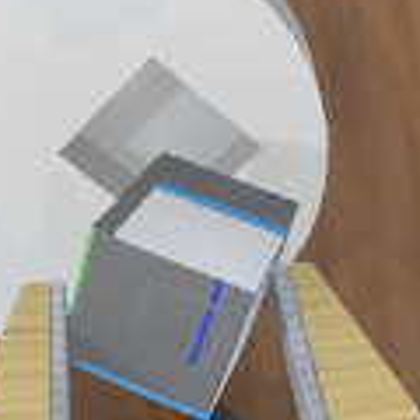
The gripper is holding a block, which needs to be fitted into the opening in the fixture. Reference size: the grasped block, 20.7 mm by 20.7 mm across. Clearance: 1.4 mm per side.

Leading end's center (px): [211, 236]
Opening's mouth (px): [159, 151]
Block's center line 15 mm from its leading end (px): [178, 286]
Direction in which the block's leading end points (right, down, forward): [0.39, -0.22, 0.90]
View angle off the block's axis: 31°
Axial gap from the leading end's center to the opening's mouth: 18 mm
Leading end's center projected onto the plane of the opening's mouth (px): [213, 173]
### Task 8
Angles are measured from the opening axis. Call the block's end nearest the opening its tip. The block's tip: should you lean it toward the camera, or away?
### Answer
toward
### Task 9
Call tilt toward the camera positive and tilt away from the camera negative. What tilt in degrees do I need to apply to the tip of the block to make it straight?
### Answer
+6°
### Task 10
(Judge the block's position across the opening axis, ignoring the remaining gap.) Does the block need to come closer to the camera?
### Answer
Yes.
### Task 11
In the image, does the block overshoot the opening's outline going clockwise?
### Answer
No.
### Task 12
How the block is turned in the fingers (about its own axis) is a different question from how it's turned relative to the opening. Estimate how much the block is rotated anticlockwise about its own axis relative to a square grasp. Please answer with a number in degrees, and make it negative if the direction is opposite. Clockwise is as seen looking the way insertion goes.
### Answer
-17
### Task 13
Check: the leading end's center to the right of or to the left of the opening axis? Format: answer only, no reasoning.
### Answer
Right
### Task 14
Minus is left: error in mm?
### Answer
9 mm
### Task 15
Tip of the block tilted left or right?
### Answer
Right
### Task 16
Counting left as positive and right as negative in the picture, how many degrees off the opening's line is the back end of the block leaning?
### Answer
16°
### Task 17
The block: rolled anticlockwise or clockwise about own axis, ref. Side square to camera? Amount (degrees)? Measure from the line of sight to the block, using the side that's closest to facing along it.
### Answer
13° anticlockwise
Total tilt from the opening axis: 17°
